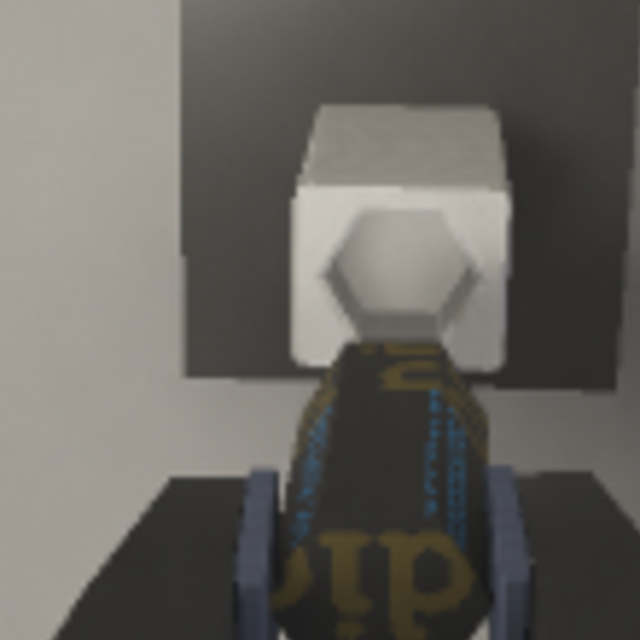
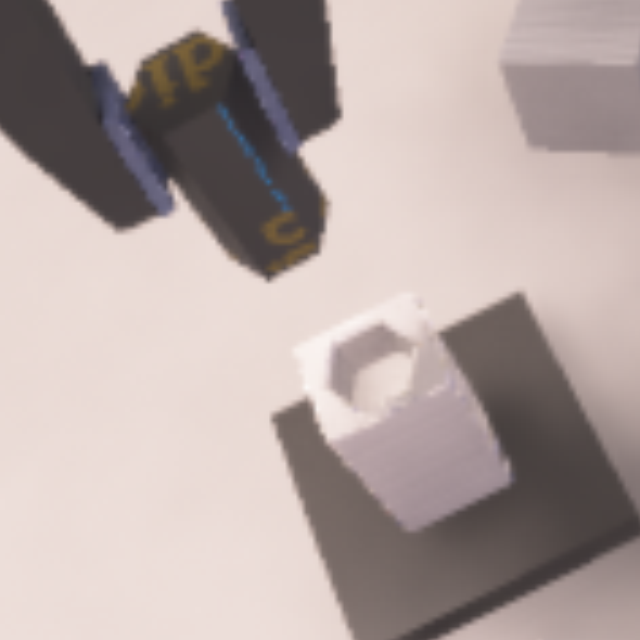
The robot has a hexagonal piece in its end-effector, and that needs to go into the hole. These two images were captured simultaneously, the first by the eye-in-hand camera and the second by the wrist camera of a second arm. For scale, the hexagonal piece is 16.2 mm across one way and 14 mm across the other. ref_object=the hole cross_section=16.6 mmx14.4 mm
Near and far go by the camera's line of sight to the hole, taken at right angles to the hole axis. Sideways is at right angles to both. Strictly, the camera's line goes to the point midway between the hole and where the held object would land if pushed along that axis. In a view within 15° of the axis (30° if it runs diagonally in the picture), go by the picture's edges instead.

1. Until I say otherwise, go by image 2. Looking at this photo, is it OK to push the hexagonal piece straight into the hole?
No. Twist the hexagonal piece 2° clockwise, as seen from its rear end. Then guide it straight in.
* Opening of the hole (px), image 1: [400, 280]
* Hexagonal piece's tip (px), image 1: [393, 416]
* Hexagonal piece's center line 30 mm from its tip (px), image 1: [379, 586]
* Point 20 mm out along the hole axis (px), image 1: [397, 345]
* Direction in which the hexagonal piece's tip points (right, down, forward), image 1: [0.03, -0.34, 0.94]
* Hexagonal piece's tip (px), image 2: [279, 230]
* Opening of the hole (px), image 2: [369, 364]
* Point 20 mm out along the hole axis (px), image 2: [324, 299]
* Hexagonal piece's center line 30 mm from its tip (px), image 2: [188, 94]
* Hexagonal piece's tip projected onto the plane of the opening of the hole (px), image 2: [370, 363]
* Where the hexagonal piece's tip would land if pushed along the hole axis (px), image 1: [401, 279]
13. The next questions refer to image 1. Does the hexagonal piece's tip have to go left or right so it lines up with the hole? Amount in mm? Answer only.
0 mm
